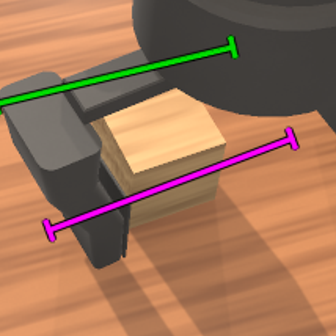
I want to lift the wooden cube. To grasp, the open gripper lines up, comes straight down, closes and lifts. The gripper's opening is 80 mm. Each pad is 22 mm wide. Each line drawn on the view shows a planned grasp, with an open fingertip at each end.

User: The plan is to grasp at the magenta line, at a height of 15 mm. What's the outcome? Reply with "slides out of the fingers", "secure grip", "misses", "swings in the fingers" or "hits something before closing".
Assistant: secure grip
